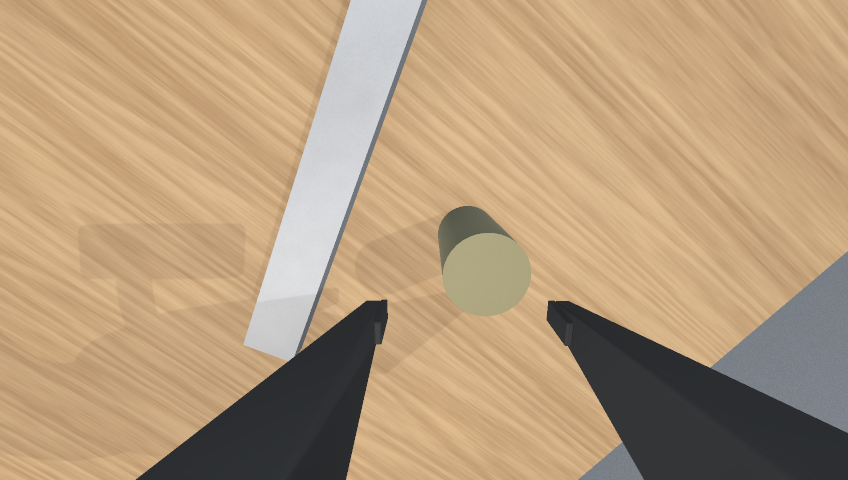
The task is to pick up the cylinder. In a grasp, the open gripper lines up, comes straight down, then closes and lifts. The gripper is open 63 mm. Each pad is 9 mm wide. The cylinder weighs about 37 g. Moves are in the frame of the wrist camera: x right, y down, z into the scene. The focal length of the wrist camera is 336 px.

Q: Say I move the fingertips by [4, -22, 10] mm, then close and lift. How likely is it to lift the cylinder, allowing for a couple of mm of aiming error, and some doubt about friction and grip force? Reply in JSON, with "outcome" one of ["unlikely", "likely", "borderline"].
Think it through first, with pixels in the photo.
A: Open fingertips: [400, 252] and [548, 253]
Their height above the table: 30 mm
Way in: clear.
The fingers overlap it by 31 mm from their tips.
Width at the pads: 29 mm
Once gripped, the pads press on it head-on.
Weight: about 37 g
Center of mass: [474, 250], 1 mm horizontally from the middle of where it's gripped
The pads can hold that.
Answer: {"outcome": "likely"}

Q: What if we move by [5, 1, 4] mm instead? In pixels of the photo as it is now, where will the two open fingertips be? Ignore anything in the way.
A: [400, 308] and [554, 309]

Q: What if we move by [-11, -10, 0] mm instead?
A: [359, 283] and [518, 283]
